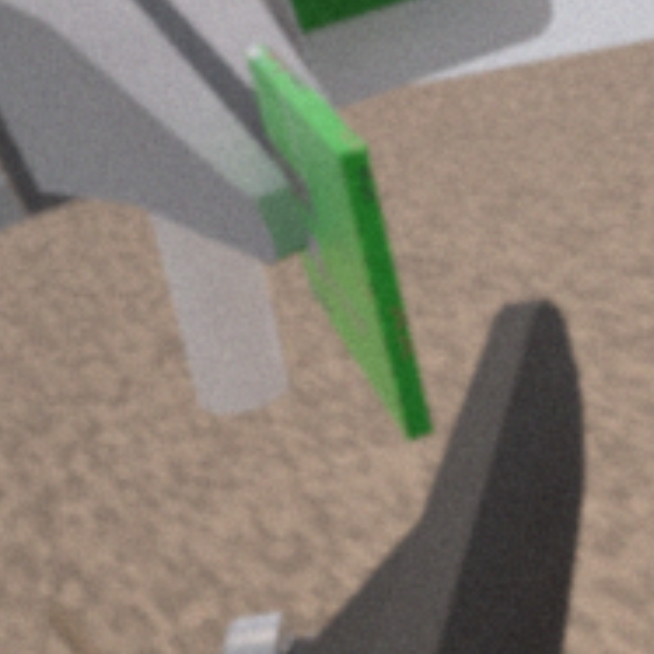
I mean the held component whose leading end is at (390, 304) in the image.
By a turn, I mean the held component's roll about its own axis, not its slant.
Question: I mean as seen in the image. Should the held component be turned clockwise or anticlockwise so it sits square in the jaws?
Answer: Anticlockwise
